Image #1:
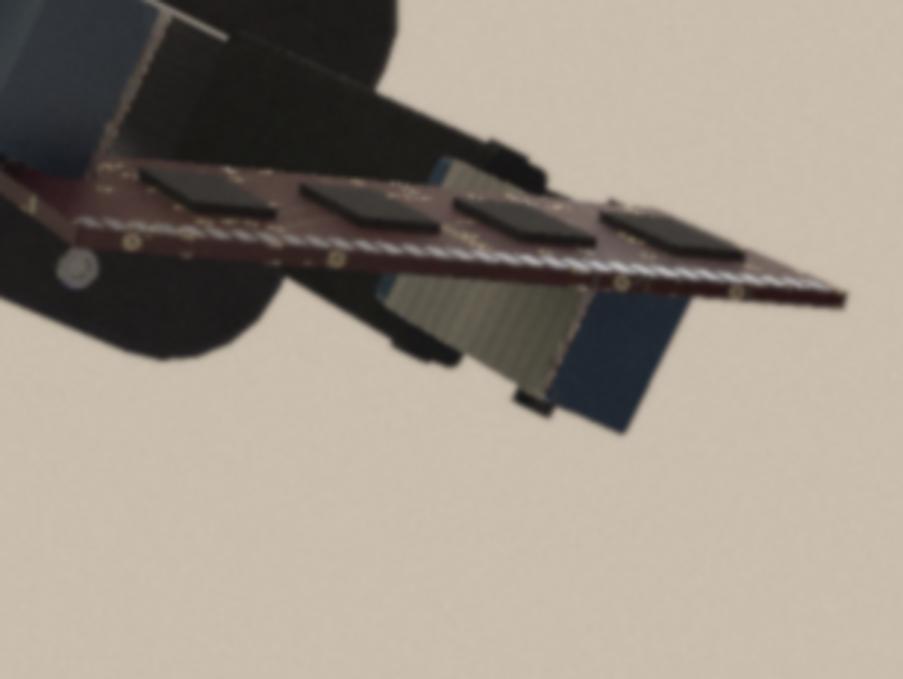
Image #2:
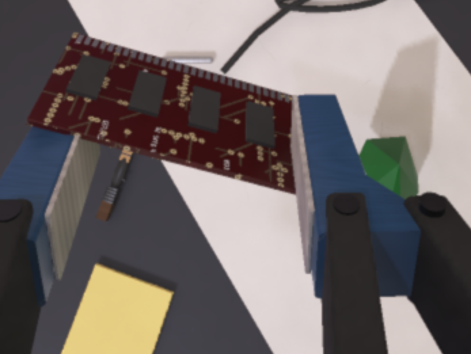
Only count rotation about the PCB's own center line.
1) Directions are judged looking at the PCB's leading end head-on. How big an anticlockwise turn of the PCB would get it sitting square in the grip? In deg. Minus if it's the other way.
-19
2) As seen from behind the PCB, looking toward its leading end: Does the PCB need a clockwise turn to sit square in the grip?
no
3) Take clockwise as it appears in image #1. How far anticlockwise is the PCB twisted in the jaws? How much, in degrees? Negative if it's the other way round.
19
